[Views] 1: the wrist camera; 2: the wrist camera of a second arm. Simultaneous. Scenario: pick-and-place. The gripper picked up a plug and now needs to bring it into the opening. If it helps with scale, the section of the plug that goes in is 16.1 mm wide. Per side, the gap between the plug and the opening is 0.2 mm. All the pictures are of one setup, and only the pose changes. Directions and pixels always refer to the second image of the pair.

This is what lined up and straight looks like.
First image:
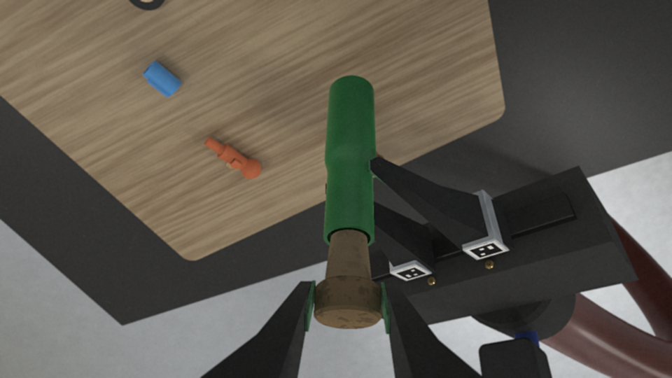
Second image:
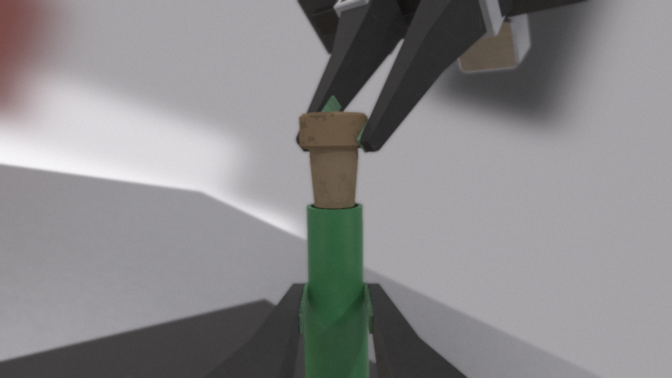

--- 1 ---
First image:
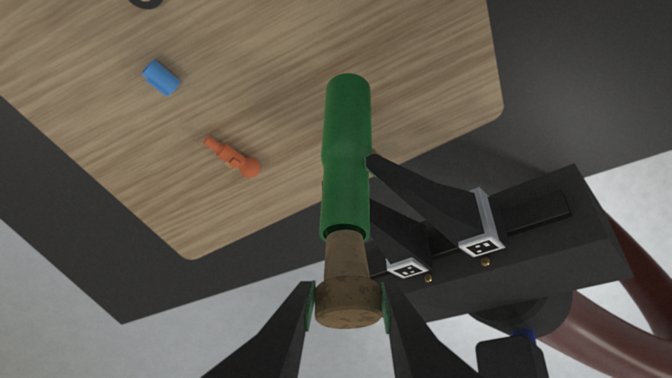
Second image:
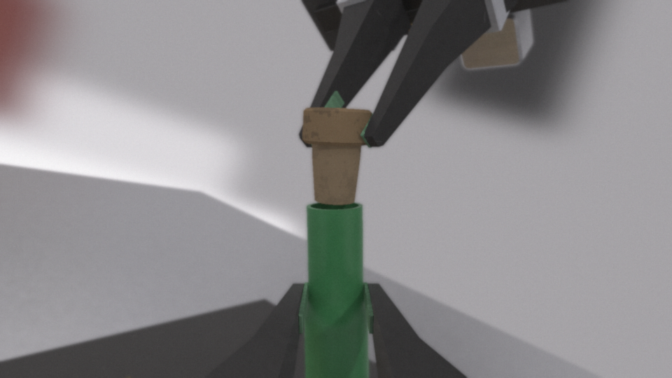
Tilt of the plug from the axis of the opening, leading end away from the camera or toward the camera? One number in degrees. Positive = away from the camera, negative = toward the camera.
3

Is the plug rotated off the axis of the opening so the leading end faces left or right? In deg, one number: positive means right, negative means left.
-3

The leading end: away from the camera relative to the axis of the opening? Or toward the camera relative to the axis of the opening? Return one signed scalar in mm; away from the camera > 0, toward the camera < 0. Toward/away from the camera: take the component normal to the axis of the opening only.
0.0
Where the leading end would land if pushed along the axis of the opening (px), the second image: [334, 205]
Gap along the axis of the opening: 1.7 mm

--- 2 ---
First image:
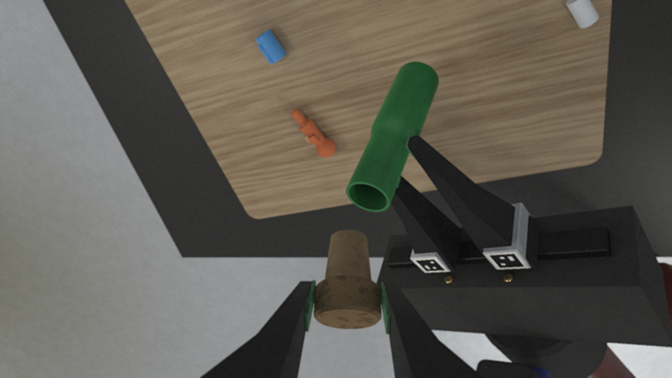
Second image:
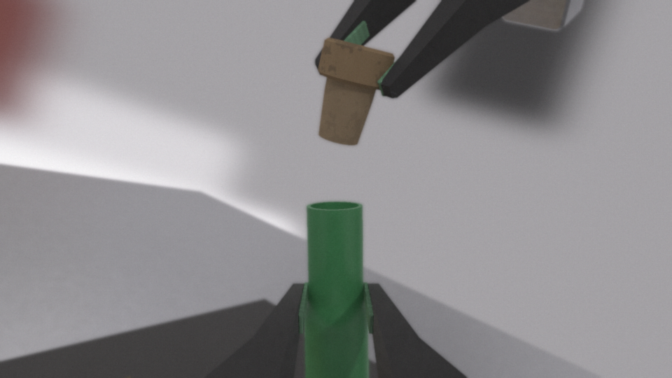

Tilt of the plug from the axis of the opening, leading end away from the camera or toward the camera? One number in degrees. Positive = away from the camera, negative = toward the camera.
14

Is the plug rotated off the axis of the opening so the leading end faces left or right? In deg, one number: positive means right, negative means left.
-14

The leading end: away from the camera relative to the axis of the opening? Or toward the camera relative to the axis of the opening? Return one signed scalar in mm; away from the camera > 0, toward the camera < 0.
1.7
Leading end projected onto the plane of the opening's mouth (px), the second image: [339, 204]
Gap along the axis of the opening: 22.2 mm

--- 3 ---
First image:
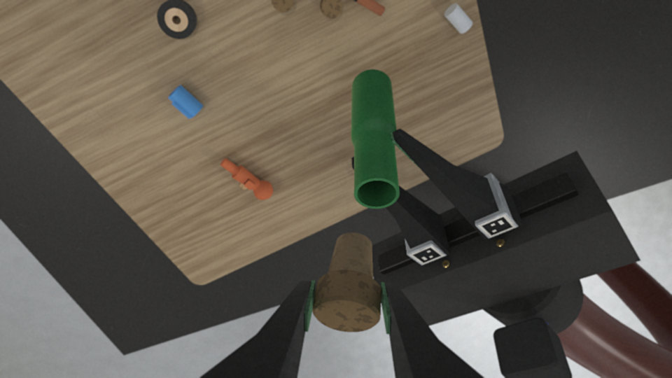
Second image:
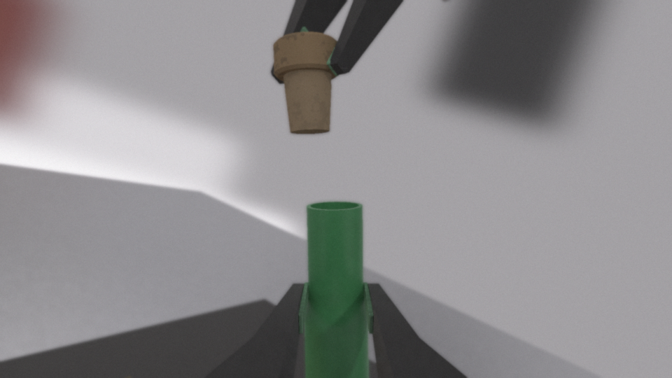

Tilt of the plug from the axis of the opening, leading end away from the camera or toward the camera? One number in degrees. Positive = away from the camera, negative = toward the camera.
-6

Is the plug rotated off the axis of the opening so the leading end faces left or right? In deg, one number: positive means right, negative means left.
1

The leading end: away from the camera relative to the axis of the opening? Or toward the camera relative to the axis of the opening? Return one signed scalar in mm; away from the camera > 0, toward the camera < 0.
5.2
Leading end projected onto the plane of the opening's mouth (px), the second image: [311, 203]
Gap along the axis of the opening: 24.7 mm

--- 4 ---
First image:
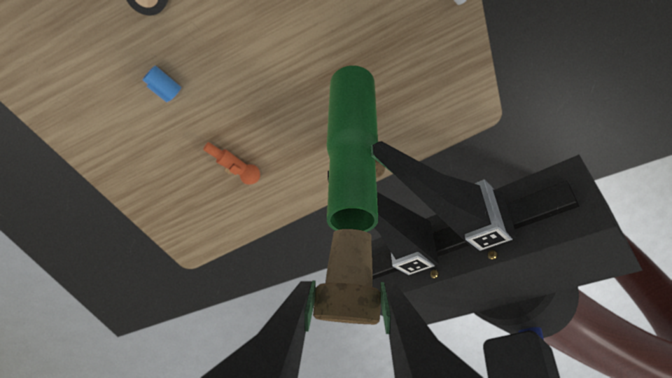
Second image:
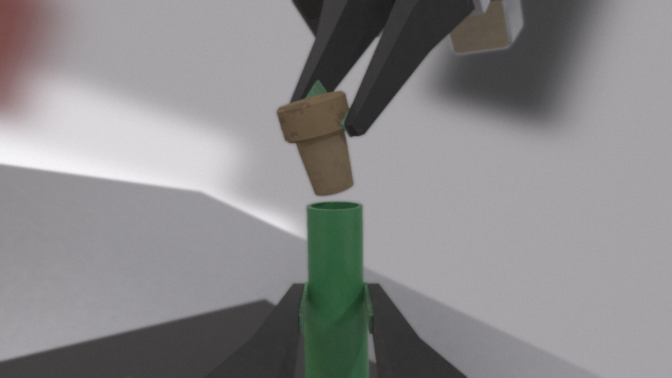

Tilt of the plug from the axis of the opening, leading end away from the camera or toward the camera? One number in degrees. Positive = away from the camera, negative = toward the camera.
10

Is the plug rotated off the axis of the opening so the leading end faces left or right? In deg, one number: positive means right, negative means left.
14

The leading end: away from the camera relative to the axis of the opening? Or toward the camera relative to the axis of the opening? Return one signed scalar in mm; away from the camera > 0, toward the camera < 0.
-0.1
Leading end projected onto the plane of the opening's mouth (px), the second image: [334, 205]
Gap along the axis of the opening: 5.8 mm

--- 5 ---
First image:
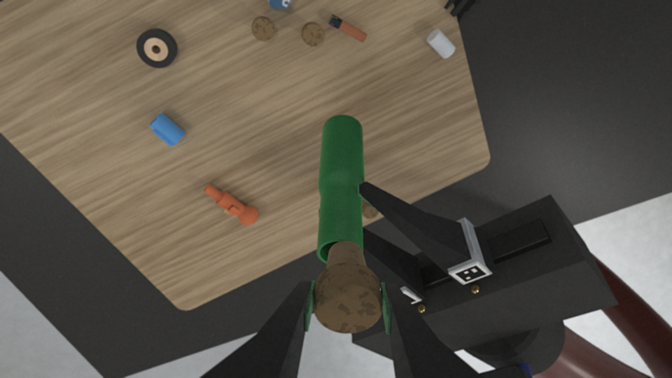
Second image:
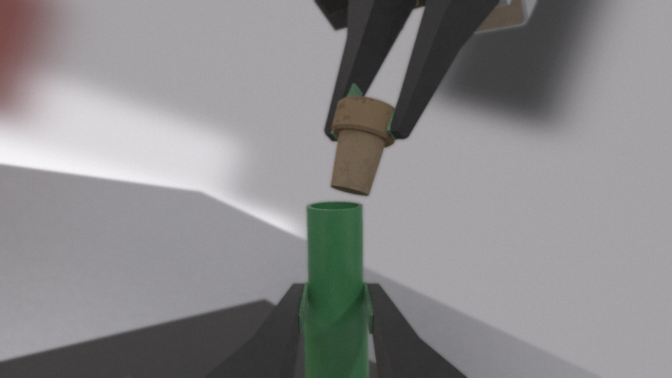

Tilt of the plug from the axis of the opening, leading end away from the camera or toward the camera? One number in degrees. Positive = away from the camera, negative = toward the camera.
-15

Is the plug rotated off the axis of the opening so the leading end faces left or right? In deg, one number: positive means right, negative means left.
-14

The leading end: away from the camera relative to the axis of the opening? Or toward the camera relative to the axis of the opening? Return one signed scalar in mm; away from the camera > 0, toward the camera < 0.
2.5
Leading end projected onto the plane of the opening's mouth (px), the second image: [349, 204]
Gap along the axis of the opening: 4.5 mm
